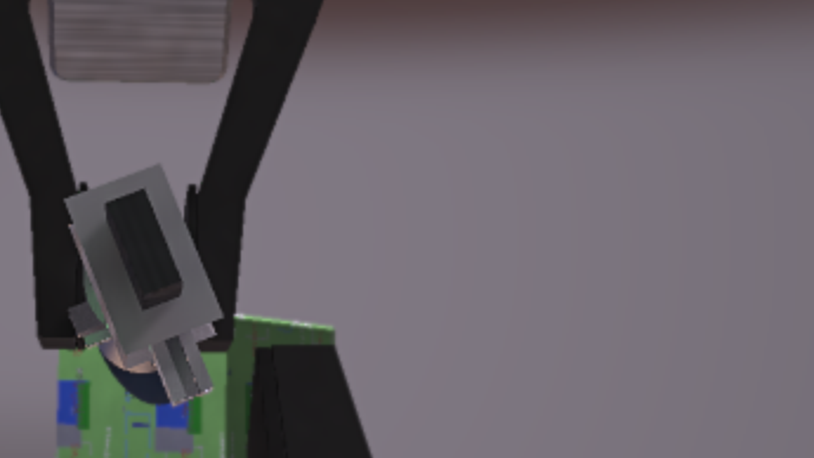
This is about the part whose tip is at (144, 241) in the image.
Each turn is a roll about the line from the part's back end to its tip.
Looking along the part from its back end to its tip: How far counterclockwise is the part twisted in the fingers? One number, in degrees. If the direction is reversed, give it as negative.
-22
